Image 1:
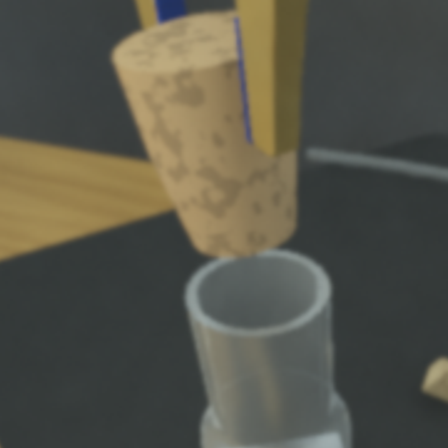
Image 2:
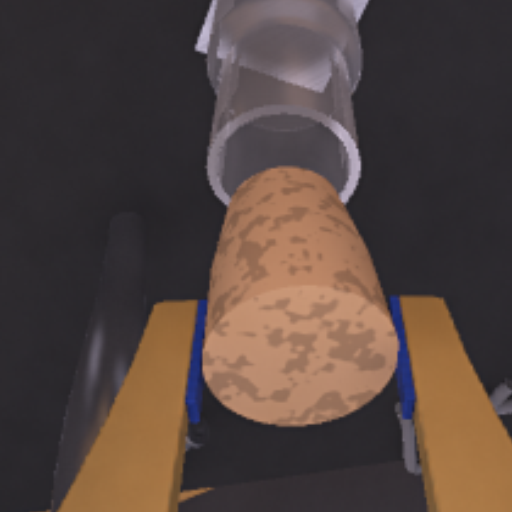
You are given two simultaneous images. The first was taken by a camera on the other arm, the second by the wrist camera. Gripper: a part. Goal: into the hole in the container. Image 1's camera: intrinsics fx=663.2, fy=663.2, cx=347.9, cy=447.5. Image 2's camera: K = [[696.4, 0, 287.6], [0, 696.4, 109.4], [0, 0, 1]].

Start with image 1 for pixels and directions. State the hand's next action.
Tilt the part's tail end 5.5° right and 2.1° closer to the camera, pivoting on its leading end. Move the part 1.2 mm right. Then push it straight in.
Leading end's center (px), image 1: (244,228)
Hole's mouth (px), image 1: (258,289)
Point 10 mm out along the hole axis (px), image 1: (253,249)
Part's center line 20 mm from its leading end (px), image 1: (219,125)
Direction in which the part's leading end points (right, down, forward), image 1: [0.11, 0.66, 0.74]
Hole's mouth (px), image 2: (283,169)
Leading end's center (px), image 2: (284,214)
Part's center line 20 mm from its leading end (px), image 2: (293,292)
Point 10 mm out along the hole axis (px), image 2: (283,202)
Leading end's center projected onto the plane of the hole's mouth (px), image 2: (285,164)
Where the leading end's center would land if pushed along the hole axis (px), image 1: (252,290)
